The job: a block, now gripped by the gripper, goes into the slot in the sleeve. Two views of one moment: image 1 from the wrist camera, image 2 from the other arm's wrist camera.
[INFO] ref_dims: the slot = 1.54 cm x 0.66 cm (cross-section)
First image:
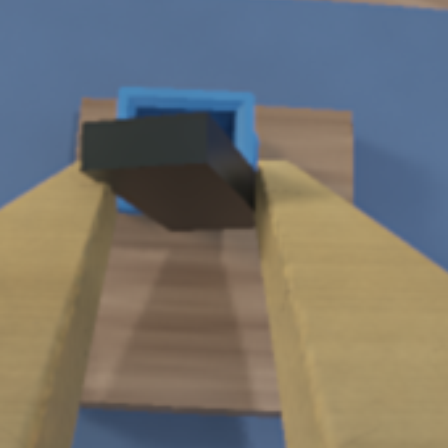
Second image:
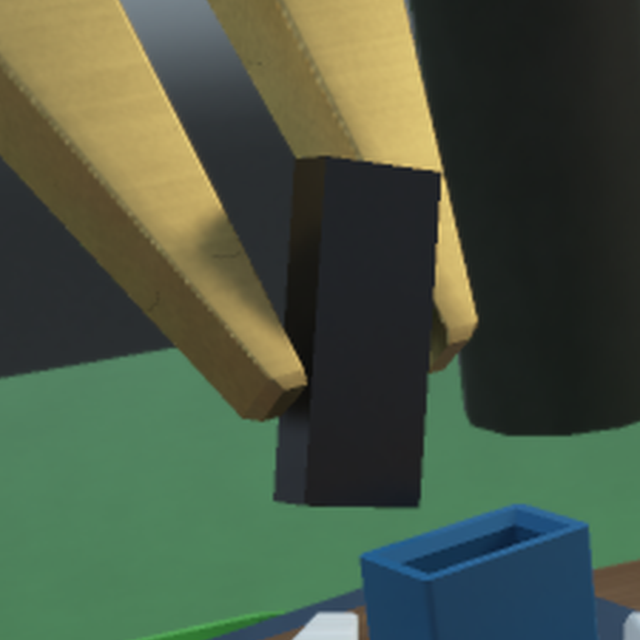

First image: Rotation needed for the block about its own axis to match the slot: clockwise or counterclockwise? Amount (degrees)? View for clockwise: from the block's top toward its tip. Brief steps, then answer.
Across its tip, its midline runs from [220, 230] to [220, 191]
Matched to the slot, that would run from [219, 230] to [220, 191]
So it's rolled about 1° counterclockwise
Final answer: 1° clockwise
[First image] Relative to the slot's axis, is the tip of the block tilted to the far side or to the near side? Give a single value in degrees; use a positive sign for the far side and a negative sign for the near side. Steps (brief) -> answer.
Tip at [220, 210]
30 mm back along its center line: [156, 154]
If it were straight, that would be at [231, 127]
The difference has a component of 27.3 px to the near side
At about 8.1 px/mm, that's 27.3 / 8.1 = 3.4 mm
Its top leans asin(3.4 / 30) = 7° that way, so its tip points to the far side
Final answer: 7
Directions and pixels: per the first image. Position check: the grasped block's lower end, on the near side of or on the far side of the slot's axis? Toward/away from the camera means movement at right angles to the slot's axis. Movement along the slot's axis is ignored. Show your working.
The first image: tip at [220, 210], slot at [185, 125]
The second image: tip at [347, 505], slot at [474, 540]
Let g be the gap along the axis, d the offset away from the first image's camera, and s the offset to the right in the first image
s ≈ 6.0 mm
In the first image it looks -12.0 mm out along the axis: 0.4 g + 0.92 d - 0.05 s = -12.0
In the second image it looks 5.0 mm out along the axis: 0.95 g - 0.27 d - 0.18 s = 5.0
Solving: g = 2.5 mm, d = -13.8 mm
Final answer: Near side
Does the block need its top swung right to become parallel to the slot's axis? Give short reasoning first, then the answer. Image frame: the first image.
Tip at [220, 210]
30 mm back along its center line: [156, 154]
If it were straight, that would be at [231, 127]
The difference has a component of 73.0 px left
At about 8.78 px/mm, that's 73.0 / 8.78 = 8.3 mm
Its top leans asin(8.3 / 30) = 16° that way, so its tip points right
Final answer: Yes
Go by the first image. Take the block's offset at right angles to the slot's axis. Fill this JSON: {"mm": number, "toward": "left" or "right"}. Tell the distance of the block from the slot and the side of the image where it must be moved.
{"mm": 6.0, "toward": "left"}
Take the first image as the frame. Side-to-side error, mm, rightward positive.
6.0 mm
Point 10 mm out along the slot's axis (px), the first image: [185, 97]
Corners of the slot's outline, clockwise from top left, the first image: [135, 103], [237, 107], [235, 148], [132, 143]
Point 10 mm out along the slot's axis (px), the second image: [464, 445]
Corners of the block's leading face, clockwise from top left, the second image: [273, 501], [387, 504], [419, 508], [304, 506]
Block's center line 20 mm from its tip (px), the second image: [359, 312]
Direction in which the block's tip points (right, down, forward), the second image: [-0.06, 1.00, 0.07]
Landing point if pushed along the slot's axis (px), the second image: [349, 527]
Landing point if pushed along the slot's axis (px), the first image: [219, 215]
